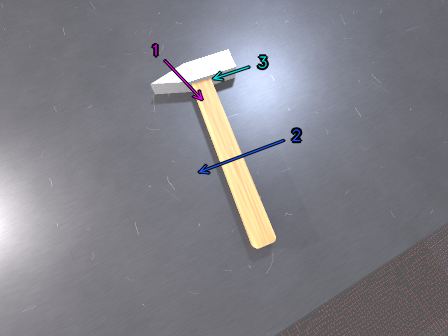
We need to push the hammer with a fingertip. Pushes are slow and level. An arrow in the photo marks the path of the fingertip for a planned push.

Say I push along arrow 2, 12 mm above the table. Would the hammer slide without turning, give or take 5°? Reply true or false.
false
